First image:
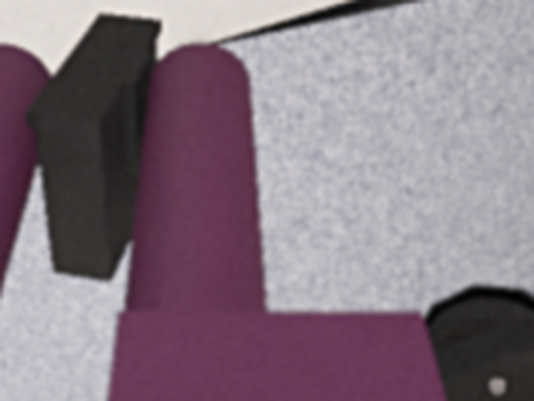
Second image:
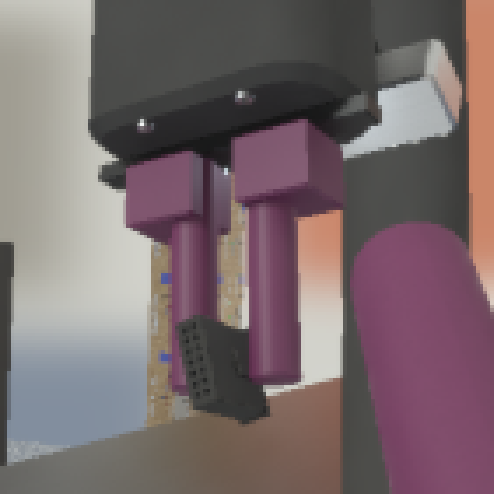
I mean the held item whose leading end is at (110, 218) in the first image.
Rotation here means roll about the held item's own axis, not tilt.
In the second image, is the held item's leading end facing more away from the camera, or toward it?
Toward
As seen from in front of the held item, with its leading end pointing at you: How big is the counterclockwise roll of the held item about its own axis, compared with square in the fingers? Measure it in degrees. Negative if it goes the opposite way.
13
